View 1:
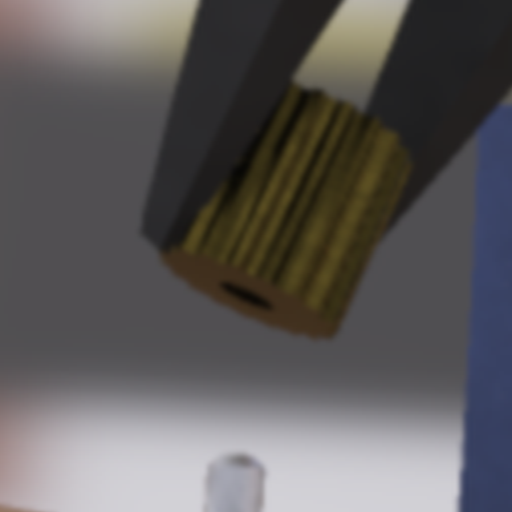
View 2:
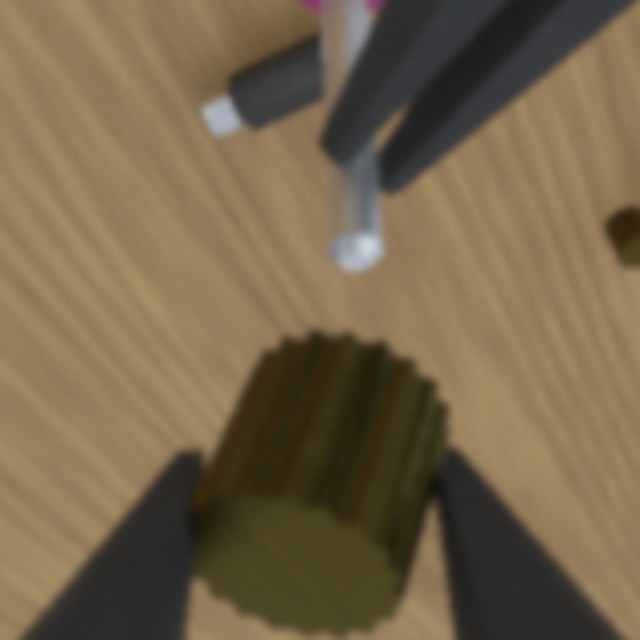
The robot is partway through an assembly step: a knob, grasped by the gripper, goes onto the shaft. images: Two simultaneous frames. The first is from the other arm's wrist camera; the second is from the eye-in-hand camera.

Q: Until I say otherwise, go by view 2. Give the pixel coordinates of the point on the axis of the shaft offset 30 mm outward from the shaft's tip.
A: (366, 564)
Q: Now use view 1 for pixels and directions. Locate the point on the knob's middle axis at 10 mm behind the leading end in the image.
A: (290, 203)
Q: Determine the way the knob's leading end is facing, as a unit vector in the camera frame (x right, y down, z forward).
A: [-0.43, 0.86, -0.28]
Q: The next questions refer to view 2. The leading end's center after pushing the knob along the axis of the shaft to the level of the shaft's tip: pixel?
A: (344, 269)
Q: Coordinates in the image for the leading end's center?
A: (348, 407)
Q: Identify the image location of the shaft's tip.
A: (355, 262)
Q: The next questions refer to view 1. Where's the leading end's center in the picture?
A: (246, 296)
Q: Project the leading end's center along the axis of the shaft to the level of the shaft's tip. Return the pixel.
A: (235, 455)
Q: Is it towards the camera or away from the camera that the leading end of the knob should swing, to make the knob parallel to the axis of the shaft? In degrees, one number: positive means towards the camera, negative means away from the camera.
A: -2.6
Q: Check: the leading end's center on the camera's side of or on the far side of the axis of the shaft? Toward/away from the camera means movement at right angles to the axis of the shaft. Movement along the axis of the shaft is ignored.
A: Far side
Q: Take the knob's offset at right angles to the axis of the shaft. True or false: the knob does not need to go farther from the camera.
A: True
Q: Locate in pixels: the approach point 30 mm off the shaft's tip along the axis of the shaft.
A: (257, 136)
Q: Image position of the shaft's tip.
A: (237, 454)
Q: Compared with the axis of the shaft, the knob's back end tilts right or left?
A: Right
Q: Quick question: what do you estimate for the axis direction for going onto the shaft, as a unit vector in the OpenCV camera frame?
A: [-0.07, 0.96, -0.28]
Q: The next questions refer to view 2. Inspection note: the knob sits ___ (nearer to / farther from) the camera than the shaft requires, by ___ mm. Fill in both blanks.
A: Farther from, 1.1 mm
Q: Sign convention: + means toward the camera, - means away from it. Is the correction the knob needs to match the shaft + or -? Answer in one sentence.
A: The correction is +.
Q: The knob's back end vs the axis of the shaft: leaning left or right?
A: Left
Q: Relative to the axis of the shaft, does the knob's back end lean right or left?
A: Left
